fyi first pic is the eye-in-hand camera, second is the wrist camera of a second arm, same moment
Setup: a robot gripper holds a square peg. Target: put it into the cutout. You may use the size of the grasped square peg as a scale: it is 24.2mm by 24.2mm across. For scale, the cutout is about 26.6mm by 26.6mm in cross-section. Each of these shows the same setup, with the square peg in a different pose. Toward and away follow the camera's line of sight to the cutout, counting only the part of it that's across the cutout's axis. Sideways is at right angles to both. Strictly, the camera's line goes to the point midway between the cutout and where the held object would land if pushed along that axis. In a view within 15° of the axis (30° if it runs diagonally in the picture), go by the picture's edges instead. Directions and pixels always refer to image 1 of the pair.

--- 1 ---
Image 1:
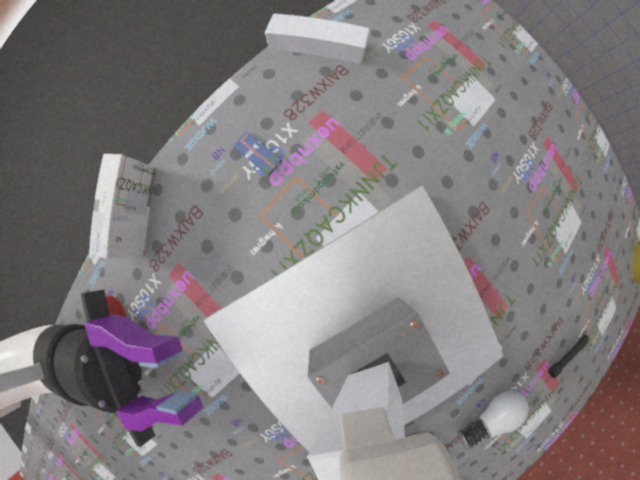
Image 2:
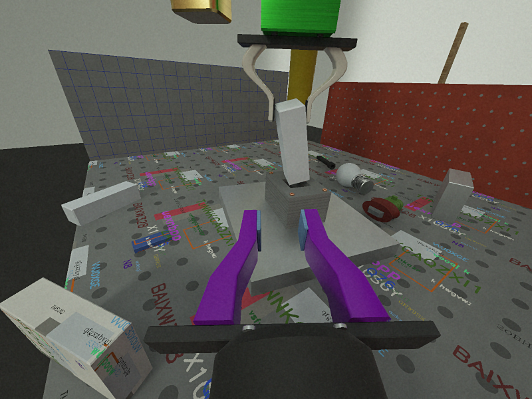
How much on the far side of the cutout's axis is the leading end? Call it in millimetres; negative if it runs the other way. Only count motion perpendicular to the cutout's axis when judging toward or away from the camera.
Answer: -1.3
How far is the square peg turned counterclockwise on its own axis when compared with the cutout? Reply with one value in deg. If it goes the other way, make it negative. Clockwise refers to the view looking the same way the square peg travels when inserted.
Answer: -9.9
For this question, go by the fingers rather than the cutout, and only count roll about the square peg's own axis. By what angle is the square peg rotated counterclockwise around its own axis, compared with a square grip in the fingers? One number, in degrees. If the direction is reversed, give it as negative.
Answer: 15.4
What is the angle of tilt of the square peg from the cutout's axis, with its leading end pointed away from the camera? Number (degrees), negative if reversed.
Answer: 15.0
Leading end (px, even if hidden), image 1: (375, 386)
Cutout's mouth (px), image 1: (378, 379)
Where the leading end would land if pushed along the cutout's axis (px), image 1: (372, 379)

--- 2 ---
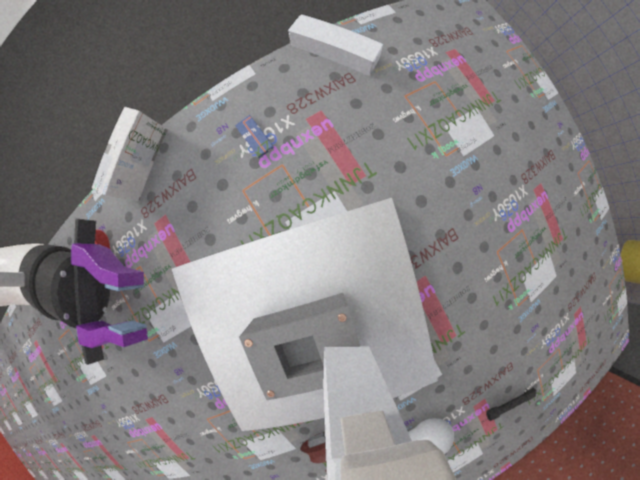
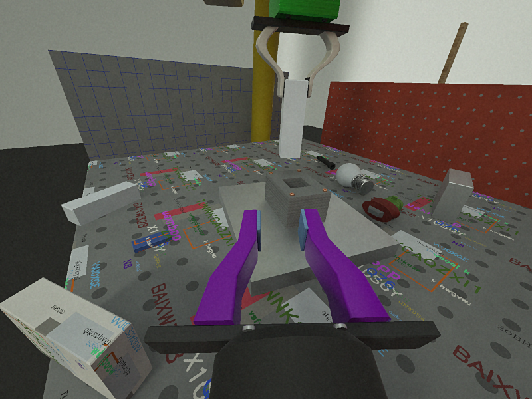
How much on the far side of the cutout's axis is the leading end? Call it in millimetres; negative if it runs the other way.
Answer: -8.0
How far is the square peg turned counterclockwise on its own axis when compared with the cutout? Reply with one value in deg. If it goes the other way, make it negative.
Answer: -18.4
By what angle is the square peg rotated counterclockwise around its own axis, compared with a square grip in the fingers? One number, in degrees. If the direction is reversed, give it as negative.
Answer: -8.6
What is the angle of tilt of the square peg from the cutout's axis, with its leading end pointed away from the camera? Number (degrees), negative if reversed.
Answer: 0.4
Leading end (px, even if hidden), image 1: (345, 365)
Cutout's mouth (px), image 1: (299, 358)
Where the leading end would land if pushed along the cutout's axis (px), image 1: (342, 347)

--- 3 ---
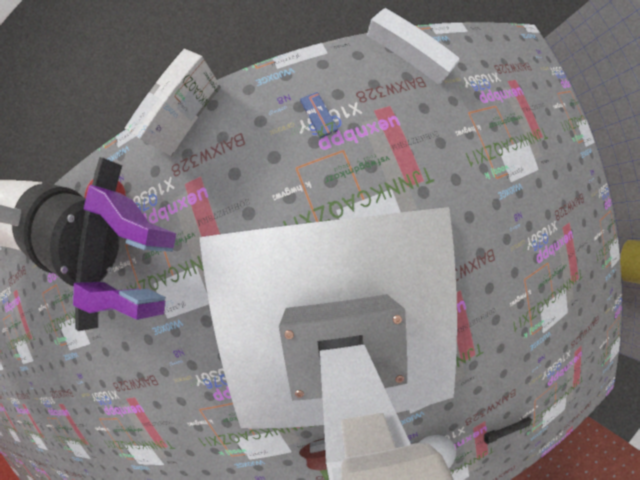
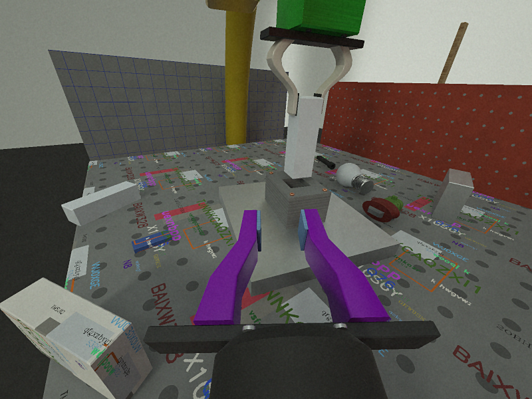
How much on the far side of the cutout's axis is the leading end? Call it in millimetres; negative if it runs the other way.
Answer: 0.3
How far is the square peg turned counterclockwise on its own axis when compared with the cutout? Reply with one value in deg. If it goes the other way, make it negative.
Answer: 0.0
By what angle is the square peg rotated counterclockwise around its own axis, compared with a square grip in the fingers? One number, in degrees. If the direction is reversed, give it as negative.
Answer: -0.9
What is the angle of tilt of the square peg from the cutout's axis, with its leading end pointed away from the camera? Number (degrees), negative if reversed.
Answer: 0.2
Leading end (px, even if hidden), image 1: (344, 366)
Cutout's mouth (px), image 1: (342, 358)
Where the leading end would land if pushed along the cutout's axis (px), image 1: (342, 358)
